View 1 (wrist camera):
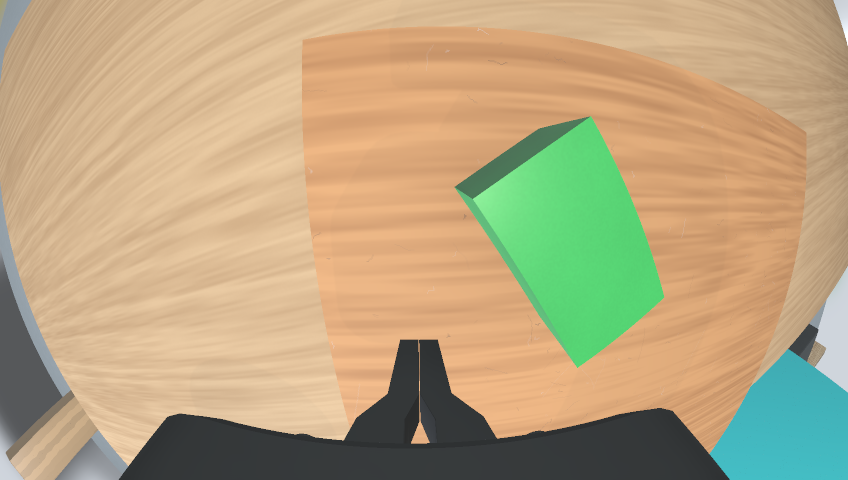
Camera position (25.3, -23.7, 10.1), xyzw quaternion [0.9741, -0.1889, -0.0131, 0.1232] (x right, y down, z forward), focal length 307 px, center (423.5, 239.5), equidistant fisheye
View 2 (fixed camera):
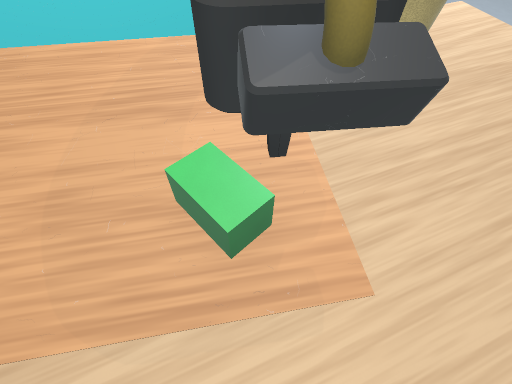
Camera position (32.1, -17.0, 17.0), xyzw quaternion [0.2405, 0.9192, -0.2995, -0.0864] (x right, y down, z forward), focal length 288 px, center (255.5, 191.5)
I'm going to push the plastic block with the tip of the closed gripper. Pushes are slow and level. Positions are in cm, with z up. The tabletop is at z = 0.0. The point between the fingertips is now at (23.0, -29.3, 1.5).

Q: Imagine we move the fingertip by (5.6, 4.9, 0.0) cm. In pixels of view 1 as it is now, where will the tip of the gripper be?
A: (536, 146)

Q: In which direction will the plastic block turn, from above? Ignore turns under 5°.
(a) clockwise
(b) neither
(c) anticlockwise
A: a

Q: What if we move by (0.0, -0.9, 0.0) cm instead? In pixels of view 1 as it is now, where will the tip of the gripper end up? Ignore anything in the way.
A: (429, 372)
